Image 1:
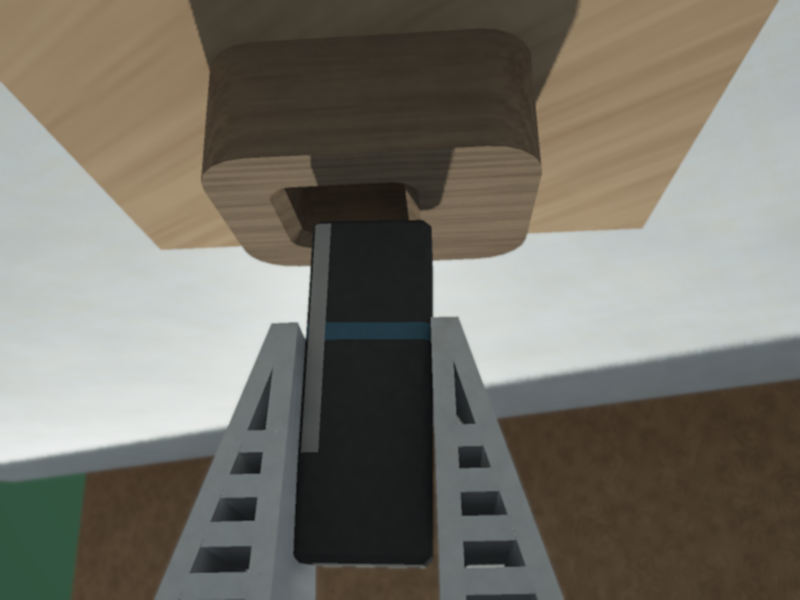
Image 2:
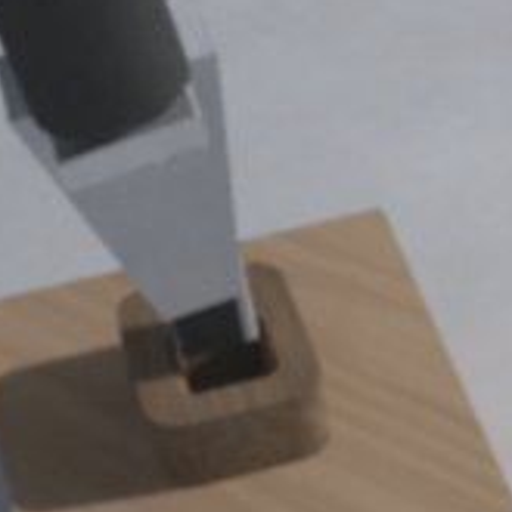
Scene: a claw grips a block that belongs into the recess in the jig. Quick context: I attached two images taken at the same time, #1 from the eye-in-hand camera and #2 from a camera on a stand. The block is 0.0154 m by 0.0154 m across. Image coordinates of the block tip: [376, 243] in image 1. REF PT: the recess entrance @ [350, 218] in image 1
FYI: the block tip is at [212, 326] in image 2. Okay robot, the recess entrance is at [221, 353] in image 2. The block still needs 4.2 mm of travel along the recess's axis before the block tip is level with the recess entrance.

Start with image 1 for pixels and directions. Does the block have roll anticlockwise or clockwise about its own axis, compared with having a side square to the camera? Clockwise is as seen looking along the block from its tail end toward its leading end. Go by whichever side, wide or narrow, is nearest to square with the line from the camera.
anticlockwise
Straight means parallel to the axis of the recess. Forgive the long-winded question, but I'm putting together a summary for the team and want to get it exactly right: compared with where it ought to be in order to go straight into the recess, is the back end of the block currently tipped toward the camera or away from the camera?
Toward
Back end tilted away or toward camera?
toward
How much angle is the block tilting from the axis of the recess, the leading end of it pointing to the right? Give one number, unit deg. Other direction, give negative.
2
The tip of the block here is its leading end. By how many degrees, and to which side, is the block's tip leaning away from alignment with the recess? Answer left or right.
2 degrees, right
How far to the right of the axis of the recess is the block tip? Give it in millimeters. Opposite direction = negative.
4
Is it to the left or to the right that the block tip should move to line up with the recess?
left
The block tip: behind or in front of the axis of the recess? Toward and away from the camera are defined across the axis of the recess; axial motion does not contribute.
in front
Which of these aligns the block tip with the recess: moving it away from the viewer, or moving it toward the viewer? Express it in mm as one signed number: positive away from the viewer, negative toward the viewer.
1
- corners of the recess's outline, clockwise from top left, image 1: [280, 194], [404, 188], [410, 239], [303, 243]
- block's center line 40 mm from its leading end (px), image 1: [367, 550]
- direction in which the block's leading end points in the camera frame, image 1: [0.02, -0.93, 0.36]
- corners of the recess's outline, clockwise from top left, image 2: [172, 338], [252, 318], [271, 369], [189, 390]
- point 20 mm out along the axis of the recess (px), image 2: [207, 275]
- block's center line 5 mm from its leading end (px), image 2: [208, 307]
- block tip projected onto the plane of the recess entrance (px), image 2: [215, 342]
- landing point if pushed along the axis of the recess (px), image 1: [376, 215]
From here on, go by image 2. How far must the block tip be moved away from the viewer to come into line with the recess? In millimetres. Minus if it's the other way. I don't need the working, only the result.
-4
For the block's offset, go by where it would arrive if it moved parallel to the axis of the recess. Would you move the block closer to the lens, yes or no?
Yes
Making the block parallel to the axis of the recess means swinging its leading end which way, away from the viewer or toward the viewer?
toward
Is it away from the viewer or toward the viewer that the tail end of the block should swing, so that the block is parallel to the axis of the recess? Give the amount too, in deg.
away, 2°
